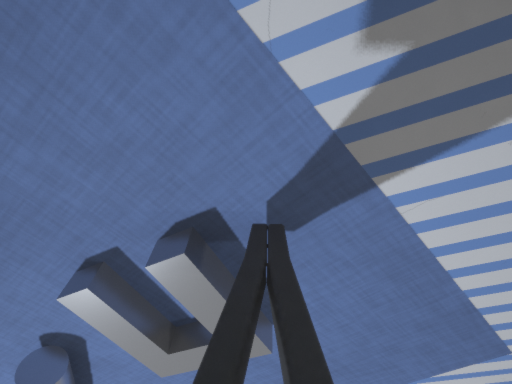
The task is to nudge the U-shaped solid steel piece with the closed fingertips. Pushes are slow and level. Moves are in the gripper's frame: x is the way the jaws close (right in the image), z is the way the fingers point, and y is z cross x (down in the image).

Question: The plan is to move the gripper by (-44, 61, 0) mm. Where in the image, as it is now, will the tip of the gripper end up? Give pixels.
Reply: (194, 309)

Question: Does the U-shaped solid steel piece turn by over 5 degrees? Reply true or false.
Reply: false
